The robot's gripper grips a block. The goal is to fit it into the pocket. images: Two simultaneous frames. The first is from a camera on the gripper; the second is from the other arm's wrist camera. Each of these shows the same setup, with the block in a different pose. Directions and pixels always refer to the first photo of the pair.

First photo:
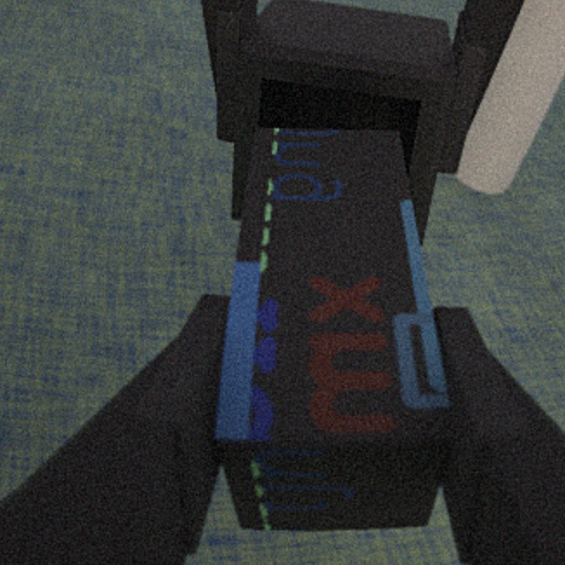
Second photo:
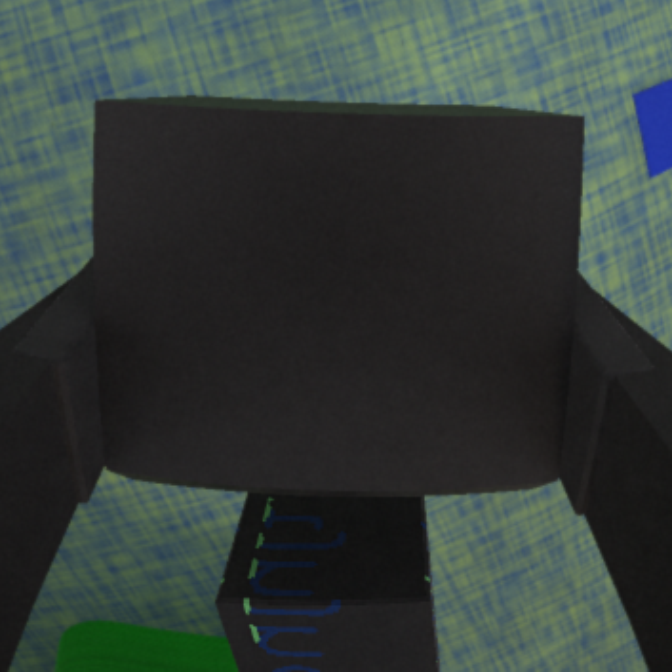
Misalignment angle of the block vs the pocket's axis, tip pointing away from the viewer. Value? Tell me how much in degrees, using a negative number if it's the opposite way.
-6

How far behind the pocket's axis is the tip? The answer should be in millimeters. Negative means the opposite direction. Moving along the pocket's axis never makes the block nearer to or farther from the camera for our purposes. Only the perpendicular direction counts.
-4.4

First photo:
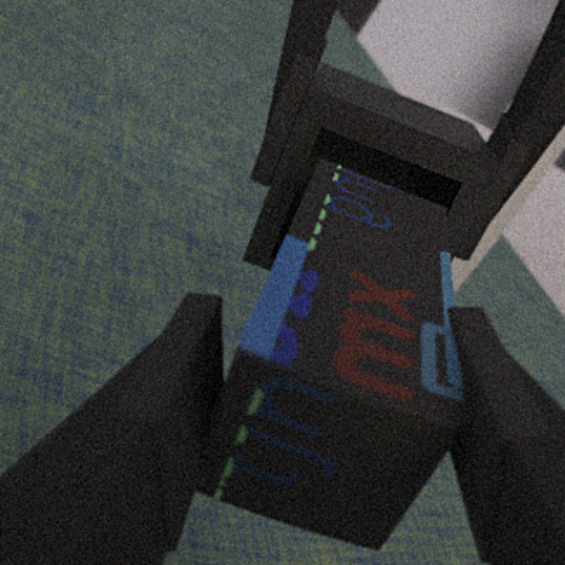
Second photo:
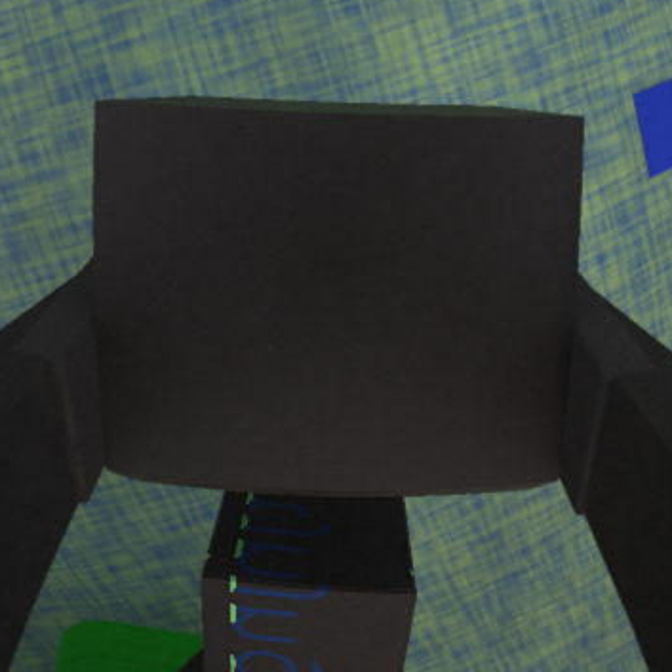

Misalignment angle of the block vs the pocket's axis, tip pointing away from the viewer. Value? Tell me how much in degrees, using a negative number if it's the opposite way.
-3

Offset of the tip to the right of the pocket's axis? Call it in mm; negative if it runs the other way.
-0.9

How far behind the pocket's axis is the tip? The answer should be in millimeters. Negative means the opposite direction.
-3.5

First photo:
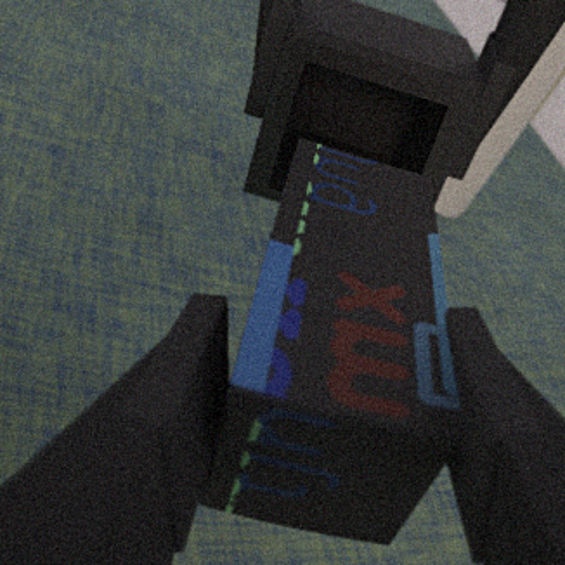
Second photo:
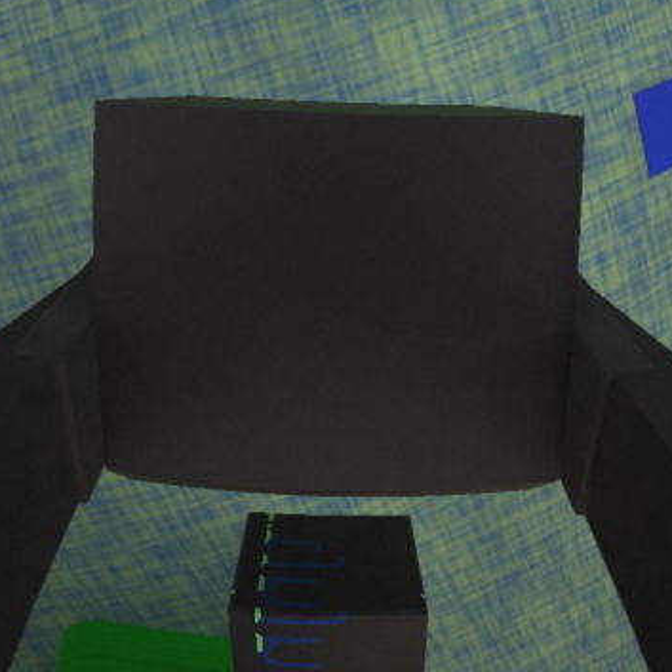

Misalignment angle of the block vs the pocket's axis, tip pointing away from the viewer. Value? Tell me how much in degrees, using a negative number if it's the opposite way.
0

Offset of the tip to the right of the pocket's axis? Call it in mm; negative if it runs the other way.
-0.2

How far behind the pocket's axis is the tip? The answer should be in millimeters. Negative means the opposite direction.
1.4

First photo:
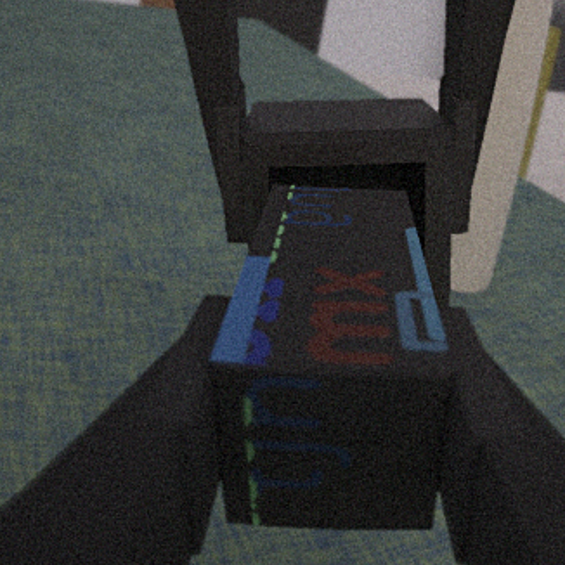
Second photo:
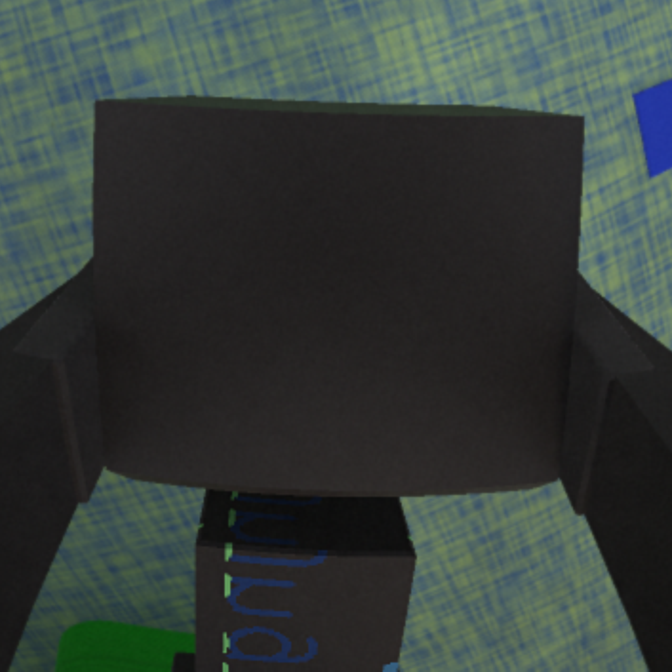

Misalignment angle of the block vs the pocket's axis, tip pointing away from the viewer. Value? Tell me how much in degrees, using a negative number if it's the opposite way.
0

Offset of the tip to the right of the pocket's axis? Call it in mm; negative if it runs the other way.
-2.8

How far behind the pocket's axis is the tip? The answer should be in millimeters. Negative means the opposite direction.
-3.3

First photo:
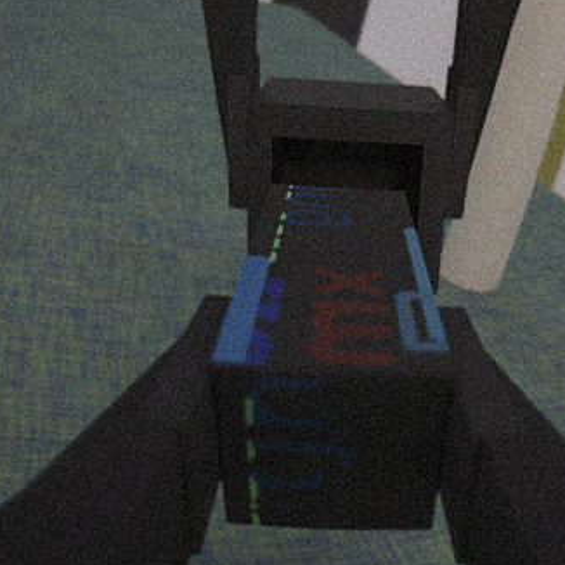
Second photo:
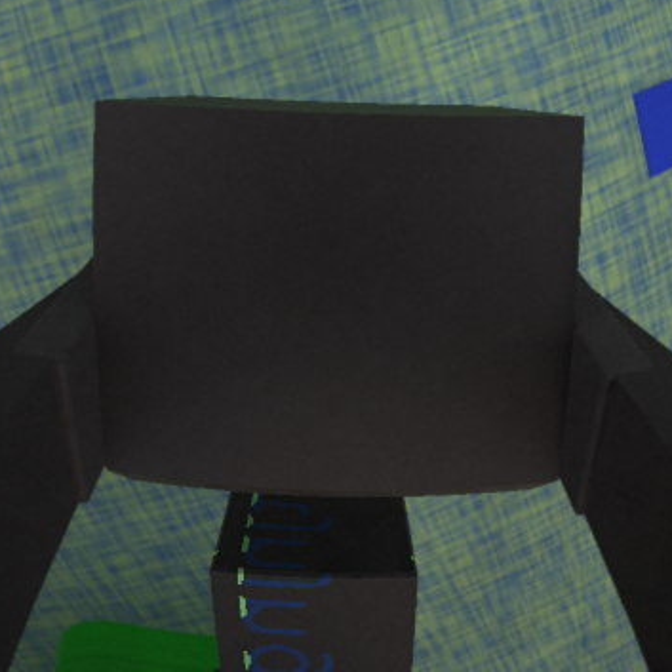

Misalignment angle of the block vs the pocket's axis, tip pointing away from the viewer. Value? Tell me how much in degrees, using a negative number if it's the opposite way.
0

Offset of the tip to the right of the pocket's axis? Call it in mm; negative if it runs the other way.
-1.7

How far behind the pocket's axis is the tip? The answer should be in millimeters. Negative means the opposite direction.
0.7

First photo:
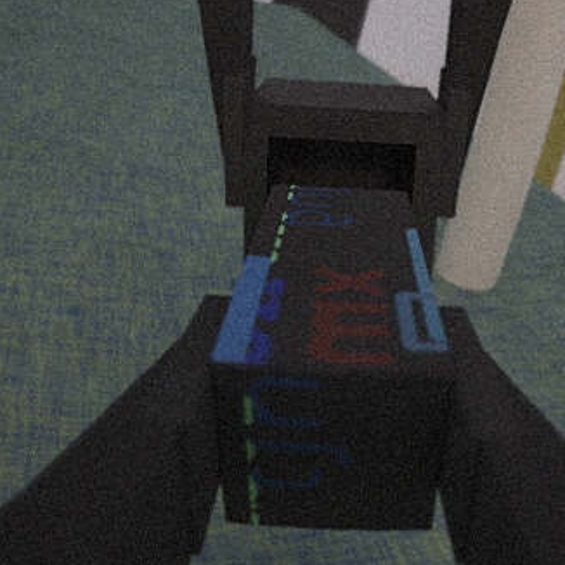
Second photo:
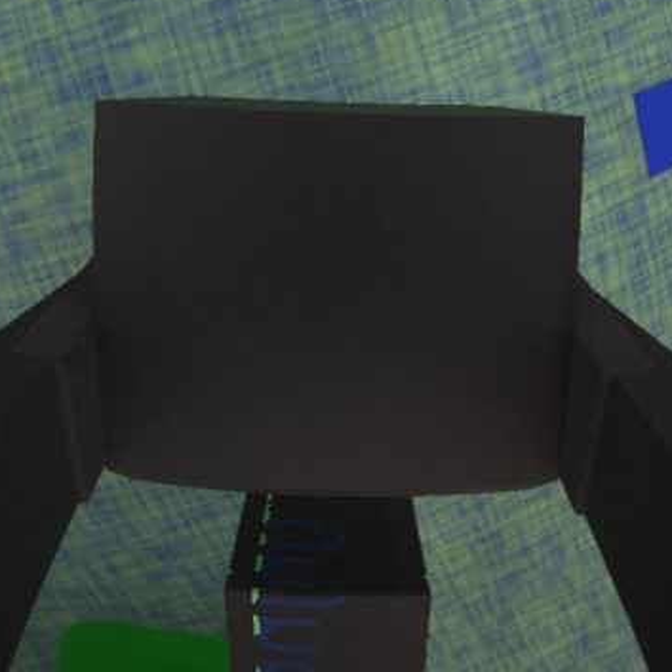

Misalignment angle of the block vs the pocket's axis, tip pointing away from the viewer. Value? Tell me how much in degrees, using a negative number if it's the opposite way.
0

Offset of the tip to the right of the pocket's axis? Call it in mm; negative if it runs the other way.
0.0

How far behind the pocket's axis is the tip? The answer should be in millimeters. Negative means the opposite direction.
0.0
